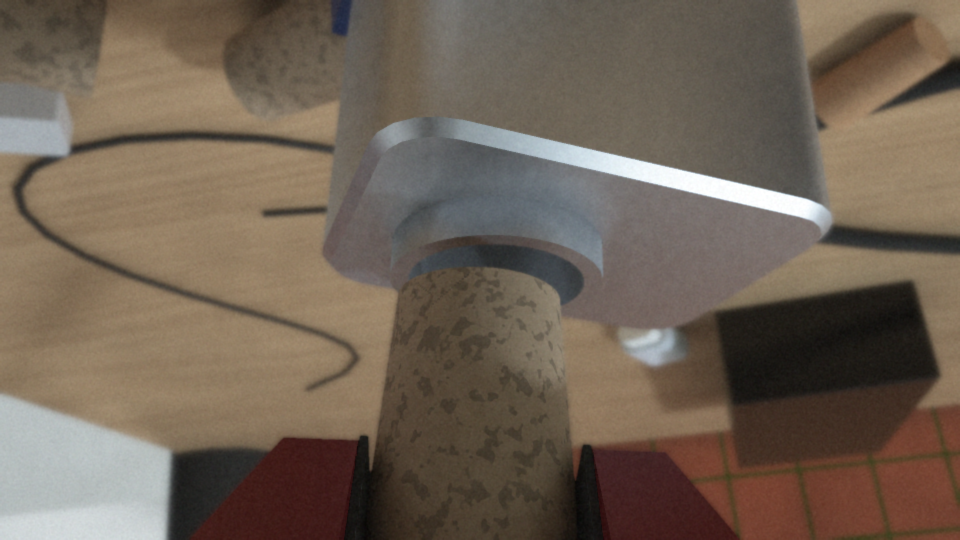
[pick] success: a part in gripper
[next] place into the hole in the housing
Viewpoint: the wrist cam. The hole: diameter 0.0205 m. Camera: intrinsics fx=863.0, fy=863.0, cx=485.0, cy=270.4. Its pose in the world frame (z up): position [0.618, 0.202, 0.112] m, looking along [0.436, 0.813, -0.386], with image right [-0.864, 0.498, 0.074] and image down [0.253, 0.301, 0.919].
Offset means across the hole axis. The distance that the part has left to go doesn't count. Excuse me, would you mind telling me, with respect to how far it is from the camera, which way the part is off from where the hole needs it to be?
Too near the camera
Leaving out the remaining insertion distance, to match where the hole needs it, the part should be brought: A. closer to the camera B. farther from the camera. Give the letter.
B
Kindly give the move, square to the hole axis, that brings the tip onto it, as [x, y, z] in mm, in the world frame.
[1.7, 6.6, 0.4]
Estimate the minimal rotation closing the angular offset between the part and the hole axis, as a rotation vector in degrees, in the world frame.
[0, 0, 0]
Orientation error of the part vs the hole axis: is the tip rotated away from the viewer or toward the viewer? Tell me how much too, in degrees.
0 degrees
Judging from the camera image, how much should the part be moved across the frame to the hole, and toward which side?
2 mm toward the right
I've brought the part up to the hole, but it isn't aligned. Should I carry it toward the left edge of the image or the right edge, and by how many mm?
The right edge, 2 mm
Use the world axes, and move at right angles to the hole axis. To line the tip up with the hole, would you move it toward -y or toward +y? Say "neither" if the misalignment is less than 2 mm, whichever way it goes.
+y
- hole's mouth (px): [496, 283]
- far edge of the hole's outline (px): [494, 316]
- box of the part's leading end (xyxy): [398, 266, 559, 330]
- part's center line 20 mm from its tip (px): [472, 489]
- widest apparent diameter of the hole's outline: 175 px
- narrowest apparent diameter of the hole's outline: 72 px
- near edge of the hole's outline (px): [498, 244]
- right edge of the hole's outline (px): [583, 286]
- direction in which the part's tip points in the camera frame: [0.03, -0.91, 0.42]
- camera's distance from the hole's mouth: 10.1 cm
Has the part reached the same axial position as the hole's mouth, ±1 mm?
no
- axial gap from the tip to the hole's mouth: 5 mm
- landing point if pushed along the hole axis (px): [480, 258]
